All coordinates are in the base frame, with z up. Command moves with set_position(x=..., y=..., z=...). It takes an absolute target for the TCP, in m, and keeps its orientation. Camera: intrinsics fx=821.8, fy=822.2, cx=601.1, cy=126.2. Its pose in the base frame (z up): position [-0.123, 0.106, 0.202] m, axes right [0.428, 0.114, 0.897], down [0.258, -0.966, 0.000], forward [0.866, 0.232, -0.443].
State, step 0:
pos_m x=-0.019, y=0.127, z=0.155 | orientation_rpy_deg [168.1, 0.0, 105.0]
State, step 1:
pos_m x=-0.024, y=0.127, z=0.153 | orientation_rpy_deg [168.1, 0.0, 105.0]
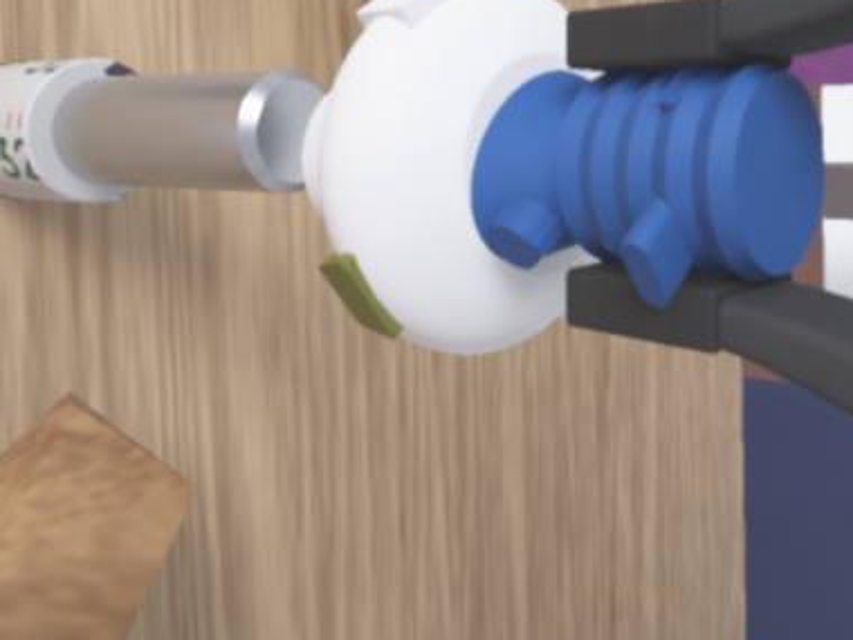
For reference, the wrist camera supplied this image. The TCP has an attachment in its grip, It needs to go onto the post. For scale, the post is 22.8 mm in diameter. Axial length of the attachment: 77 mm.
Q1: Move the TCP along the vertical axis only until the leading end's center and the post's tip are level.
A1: set_position(x=-0.024, y=0.127, z=0.136)
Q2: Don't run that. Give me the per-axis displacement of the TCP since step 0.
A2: x=-0.005, y=0.000, z=-0.002
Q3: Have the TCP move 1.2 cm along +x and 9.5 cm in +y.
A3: set_position(x=-0.012, y=0.222, z=0.153)
